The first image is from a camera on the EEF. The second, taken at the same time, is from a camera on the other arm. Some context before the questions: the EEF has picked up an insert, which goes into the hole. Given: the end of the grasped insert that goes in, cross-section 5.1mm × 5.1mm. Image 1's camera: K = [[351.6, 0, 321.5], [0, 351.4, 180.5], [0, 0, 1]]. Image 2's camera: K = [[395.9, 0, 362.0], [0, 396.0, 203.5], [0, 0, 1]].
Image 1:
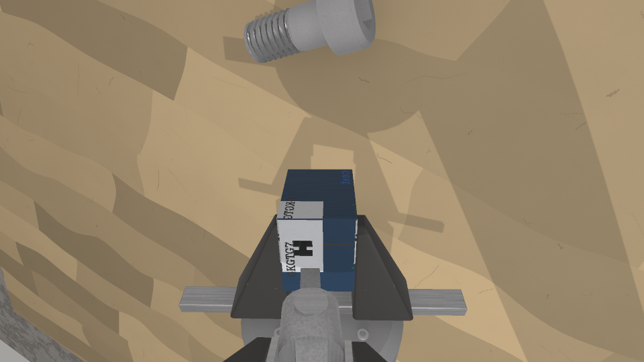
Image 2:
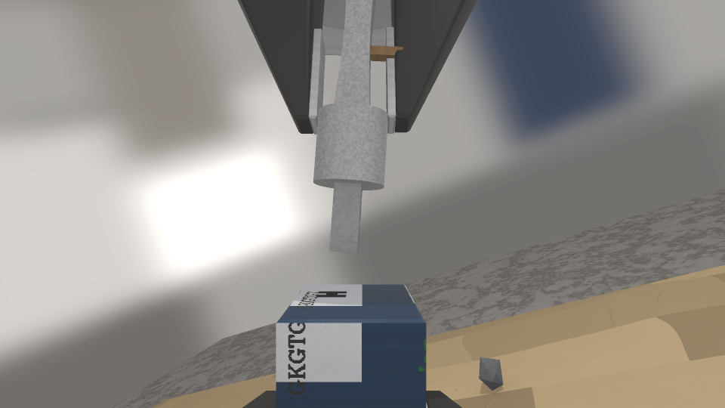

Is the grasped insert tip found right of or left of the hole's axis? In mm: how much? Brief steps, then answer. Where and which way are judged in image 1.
Tip at (310, 275), hole at (302, 248)
Gap along the axis ≈ 8.5 mm
Pushed straight in, it lands at (311, 254)
Its miss has a component of 9.4 px right
Scale that way ≈ 3.41 px/mm
Offset = 9.4 / 3.41 = 2.8 mm
=> 2.8 mm right
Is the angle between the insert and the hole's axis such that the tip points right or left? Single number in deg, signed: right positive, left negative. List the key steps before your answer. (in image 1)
Tip at (310, 275)
20 mm back along its center line: (310, 334)
If it were straight, that would be at (305, 340)
The difference has a component of 4.8 px right
At about 4.49 px/mm, that's 4.8 / 4.49 = 1.1 mm
Its tail end leans asin(1.1 / 20) = 3° that way, so its tip points left
=> -3
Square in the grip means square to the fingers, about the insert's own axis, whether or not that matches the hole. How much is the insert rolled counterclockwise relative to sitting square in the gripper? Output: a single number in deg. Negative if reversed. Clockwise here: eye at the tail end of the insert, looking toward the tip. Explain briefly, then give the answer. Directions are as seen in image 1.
Across its tip, its midline runs from (300, 275) to (319, 275)
Square in the fingers, that would run from (300, 275) to (319, 275)
So it's rolled about 0°
=> 0
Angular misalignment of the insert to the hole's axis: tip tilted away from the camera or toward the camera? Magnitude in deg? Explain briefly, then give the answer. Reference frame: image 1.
Tip at (310, 275)
20 mm back along its center line: (310, 334)
If it were straight, that would be at (305, 340)
The difference has a component of 5.4 px toward the camera
At about 2.92 px/mm, that's 5.4 / 2.92 = 1.8 mm
Its tail end leans asin(1.8 / 20) = 5° that way, so its tip points away from the camera
=> 5° away
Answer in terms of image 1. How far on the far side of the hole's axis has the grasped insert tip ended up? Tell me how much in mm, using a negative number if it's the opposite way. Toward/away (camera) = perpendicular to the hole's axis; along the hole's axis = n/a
1.9
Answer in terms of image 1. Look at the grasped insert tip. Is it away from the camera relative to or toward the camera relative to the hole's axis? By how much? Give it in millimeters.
1.9 mm away
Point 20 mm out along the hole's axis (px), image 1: (296, 302)
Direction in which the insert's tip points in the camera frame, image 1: [-0.04, -0.41, 0.91]
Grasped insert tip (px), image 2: (344, 251)
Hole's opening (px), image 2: (331, 294)
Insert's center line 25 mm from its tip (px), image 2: (352, 123)
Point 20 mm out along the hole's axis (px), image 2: (331, 191)
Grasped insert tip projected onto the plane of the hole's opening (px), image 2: (344, 296)
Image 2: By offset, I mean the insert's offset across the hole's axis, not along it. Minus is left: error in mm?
2.4 mm
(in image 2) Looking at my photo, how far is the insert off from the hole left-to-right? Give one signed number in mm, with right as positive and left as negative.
+2.4 mm
